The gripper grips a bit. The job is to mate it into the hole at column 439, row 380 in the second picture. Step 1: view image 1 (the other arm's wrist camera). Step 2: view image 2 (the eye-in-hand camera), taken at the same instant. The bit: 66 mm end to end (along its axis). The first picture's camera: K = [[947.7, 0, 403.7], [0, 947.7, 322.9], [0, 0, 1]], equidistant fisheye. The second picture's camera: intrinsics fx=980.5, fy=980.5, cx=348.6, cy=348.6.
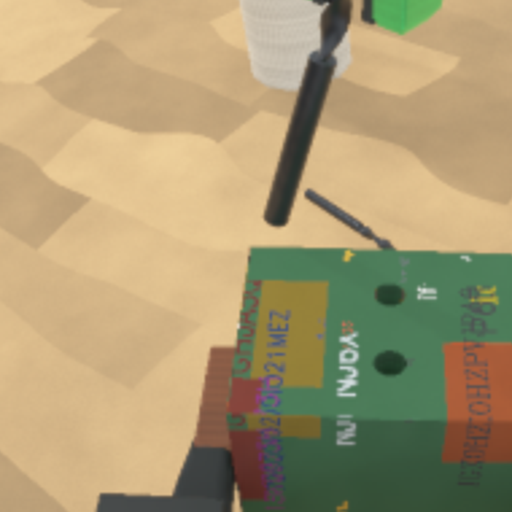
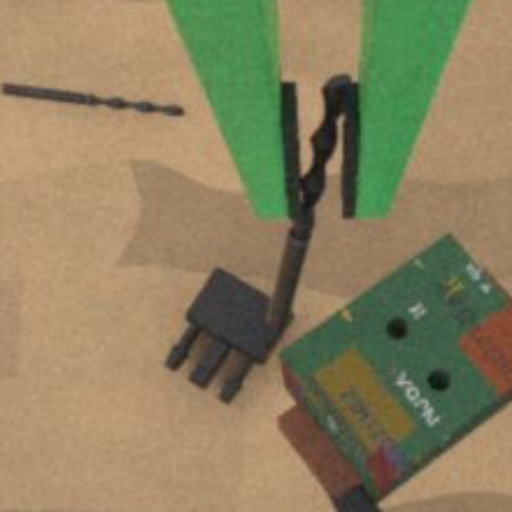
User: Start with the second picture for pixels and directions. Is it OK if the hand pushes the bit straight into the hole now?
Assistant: No. Swing the bit's back end 8° left and 12° closer to the camera, pivoting on its leading end. Move the bit 32 mm right and 8 mm closer to the camera. Then push it straight in.
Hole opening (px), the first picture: (389, 363)
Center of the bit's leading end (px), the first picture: (275, 220)
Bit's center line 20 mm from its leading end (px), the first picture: (306, 114)
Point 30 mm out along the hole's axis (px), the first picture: (401, 189)
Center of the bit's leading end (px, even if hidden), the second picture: (277, 320)
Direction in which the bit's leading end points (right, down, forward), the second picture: [-0.19, 0.46, 0.87]
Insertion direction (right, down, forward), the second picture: [-0.02, 0.28, 0.96]
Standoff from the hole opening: 1 mm
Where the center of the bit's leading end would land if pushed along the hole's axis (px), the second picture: (277, 321)
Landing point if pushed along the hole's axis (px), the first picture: (275, 223)
